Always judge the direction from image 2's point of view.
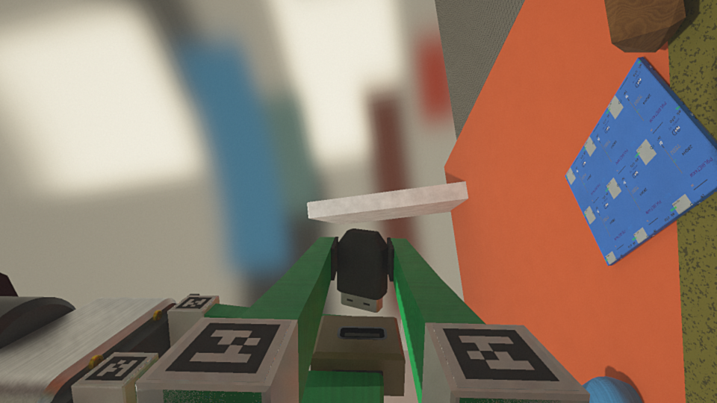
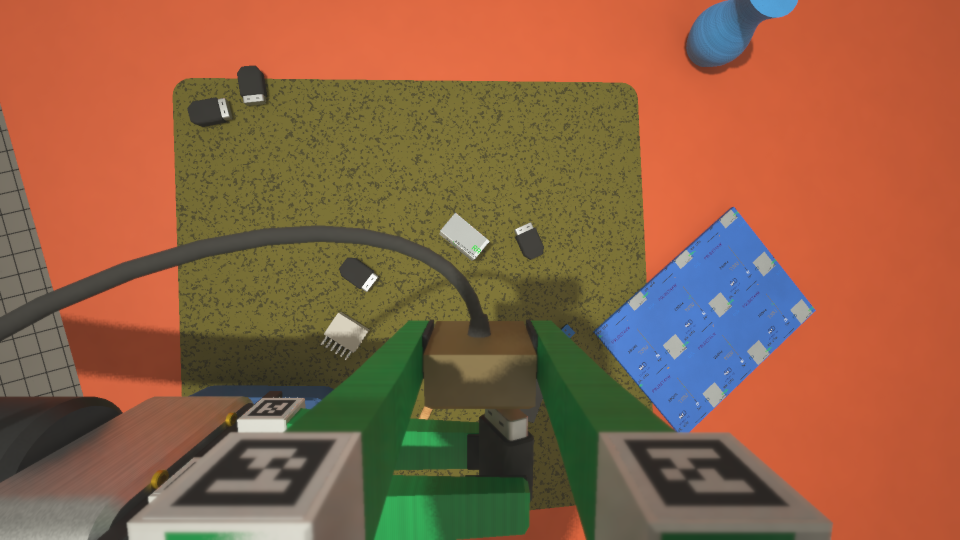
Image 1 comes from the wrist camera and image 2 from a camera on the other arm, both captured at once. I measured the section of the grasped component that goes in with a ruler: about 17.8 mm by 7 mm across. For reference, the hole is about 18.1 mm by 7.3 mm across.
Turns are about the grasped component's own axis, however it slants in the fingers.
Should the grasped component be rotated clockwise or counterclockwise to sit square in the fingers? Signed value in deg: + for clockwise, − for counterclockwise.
+25
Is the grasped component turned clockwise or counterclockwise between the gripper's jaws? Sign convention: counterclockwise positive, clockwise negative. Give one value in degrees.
+25
